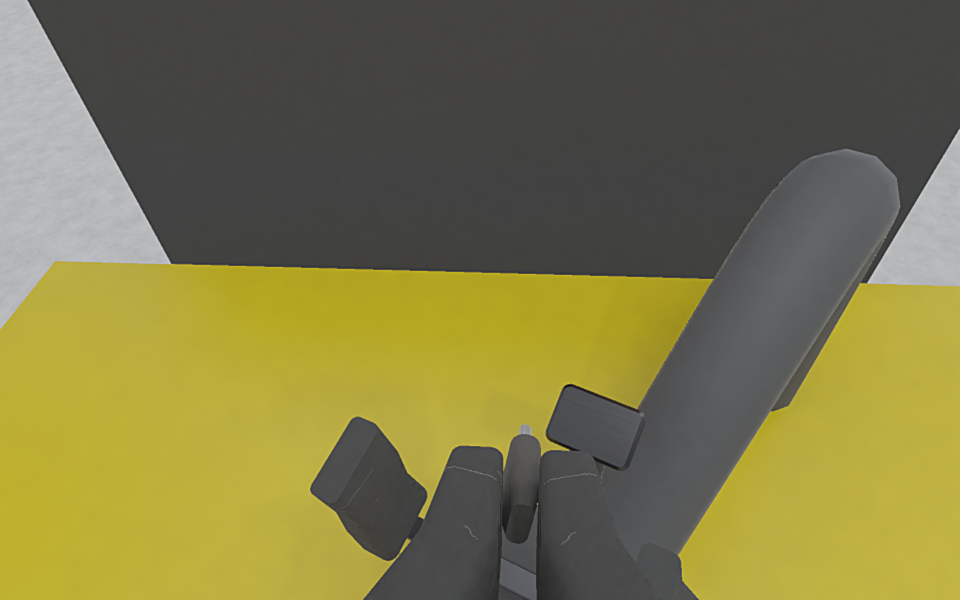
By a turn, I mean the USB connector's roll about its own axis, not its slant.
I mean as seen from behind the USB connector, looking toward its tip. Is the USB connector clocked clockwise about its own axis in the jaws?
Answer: yes
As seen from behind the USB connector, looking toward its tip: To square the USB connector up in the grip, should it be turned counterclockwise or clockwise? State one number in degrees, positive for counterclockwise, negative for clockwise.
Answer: 10.5
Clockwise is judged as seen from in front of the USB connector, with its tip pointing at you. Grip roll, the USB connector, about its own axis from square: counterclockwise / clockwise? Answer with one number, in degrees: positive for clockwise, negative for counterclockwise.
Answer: -10.5
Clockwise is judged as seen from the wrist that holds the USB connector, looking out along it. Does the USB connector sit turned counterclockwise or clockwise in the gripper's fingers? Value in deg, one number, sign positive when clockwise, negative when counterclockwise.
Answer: 10.5
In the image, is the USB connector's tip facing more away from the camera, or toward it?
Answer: away
